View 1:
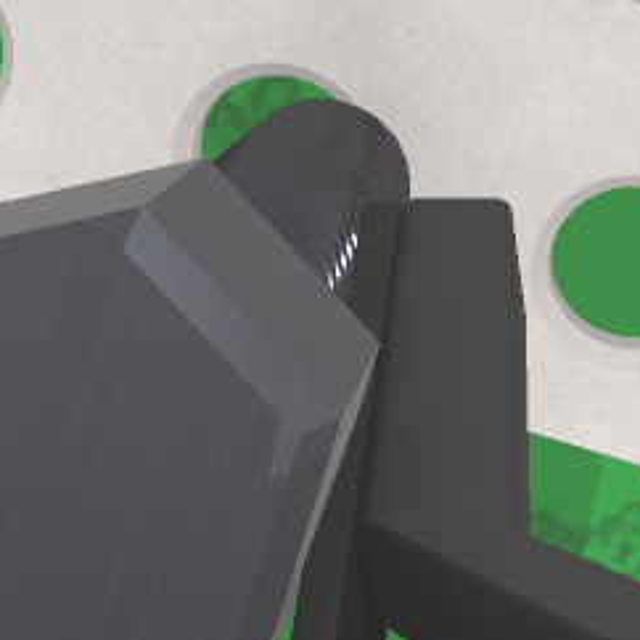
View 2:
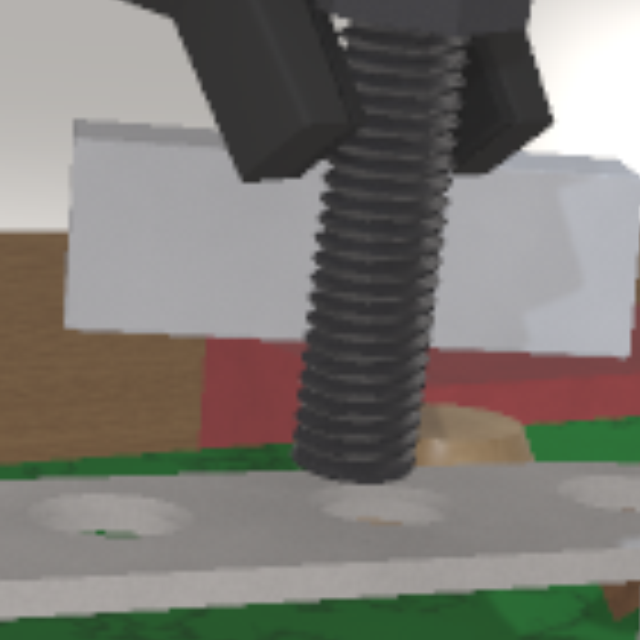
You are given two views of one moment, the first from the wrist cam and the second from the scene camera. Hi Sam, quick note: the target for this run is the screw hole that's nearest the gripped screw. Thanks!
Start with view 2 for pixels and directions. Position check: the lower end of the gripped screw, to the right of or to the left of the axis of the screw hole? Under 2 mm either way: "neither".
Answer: Left
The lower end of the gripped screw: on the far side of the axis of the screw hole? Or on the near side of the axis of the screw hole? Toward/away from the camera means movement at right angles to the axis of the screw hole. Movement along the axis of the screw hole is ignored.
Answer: Near side
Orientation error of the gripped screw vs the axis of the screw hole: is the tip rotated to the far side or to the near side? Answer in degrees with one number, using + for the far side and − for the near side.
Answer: 6
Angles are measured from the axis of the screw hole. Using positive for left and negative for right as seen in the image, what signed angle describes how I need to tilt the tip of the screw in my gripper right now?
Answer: -3°
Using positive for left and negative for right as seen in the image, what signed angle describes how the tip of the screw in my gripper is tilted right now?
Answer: 3°
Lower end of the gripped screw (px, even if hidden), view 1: [323, 182]
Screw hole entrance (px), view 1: [274, 163]
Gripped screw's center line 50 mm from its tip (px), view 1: [171, 353]
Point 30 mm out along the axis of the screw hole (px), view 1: [177, 284]
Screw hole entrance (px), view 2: [384, 503]
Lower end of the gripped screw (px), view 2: [352, 463]
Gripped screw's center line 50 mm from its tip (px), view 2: [400, 75]
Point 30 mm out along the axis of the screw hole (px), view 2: [402, 273]
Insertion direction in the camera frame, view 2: [-0.11, 0.98, 0.19]
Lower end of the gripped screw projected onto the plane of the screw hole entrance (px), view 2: [349, 509]
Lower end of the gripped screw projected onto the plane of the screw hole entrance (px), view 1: [337, 162]
